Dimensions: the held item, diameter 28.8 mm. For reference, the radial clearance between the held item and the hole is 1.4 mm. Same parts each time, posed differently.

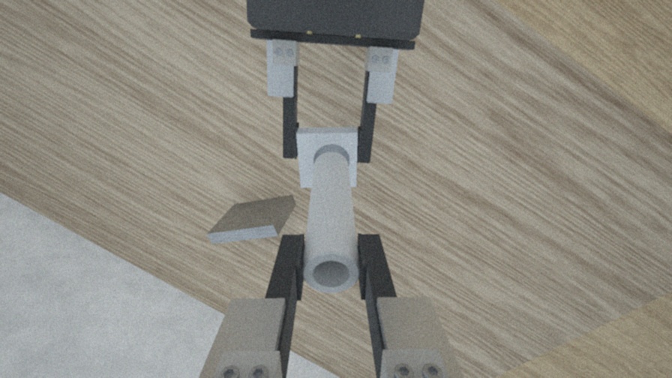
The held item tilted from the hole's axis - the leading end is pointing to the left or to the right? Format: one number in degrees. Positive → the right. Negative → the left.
0

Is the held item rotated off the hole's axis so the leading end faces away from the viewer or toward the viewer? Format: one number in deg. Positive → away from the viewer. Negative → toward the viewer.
0

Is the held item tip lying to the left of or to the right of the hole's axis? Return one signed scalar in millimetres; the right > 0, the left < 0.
-0.5

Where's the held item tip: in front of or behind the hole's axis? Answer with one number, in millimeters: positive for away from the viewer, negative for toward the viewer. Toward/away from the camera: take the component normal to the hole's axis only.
0.9

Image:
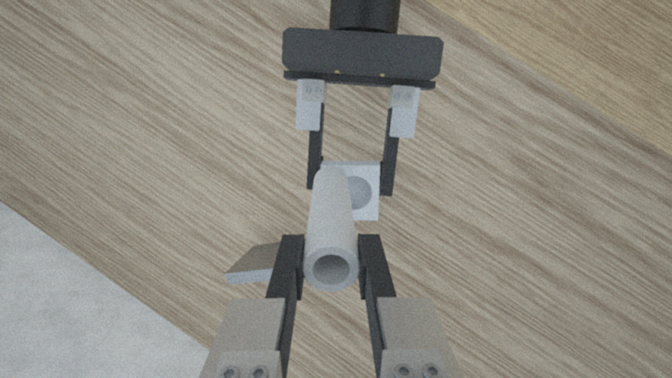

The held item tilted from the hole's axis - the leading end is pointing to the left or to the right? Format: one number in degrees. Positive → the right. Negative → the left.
-4

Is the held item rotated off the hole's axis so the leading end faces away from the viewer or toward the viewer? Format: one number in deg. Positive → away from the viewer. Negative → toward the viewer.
-2

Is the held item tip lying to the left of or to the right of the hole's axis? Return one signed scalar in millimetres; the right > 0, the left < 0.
-20.6

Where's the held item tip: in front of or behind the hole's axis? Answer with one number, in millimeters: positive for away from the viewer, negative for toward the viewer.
-9.3
